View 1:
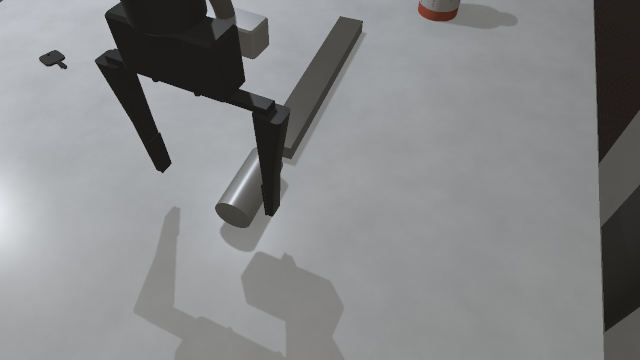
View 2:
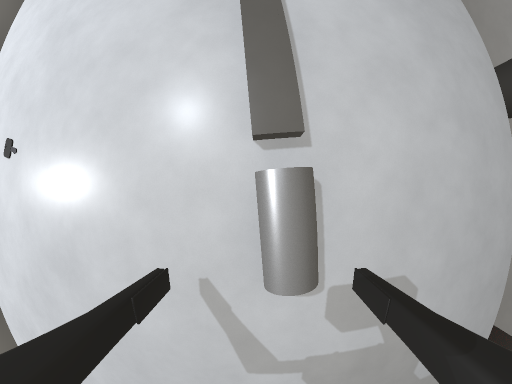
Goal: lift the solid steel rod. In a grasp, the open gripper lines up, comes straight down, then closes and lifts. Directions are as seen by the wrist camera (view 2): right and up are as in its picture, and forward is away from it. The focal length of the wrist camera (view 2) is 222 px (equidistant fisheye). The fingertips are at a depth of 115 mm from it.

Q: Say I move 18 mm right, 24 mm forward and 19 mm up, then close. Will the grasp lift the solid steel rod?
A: Yes

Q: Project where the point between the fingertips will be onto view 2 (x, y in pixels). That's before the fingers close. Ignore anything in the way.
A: [288, 241]

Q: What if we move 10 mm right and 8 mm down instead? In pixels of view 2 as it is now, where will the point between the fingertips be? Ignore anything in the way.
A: [278, 295]

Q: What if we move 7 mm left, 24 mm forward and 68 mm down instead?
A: [250, 348]

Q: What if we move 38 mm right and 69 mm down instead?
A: [315, 367]

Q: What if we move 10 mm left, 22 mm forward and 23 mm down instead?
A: [246, 301]
